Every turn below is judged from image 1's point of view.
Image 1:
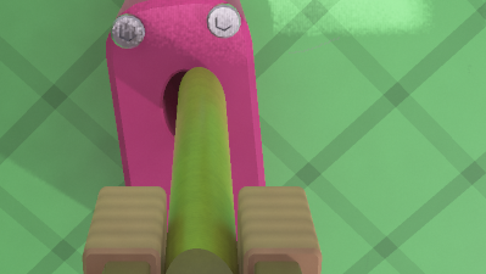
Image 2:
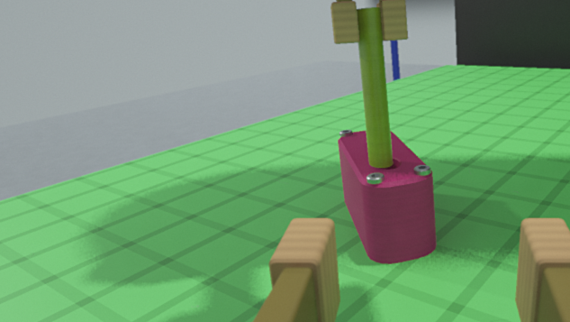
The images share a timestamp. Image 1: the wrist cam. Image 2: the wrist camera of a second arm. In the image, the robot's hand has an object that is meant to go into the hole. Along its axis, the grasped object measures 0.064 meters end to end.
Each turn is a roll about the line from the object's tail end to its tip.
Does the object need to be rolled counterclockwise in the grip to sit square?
no

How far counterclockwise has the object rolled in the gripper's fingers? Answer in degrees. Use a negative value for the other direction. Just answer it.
+8
